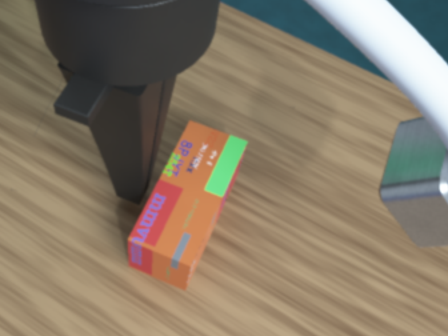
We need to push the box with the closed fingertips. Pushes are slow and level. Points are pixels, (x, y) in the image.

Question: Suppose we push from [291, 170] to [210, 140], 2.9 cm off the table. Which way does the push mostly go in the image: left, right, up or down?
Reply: left

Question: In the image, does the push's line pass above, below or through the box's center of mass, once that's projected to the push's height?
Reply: Above it

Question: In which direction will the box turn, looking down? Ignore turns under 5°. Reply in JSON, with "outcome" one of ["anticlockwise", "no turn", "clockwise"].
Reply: {"outcome": "anticlockwise"}
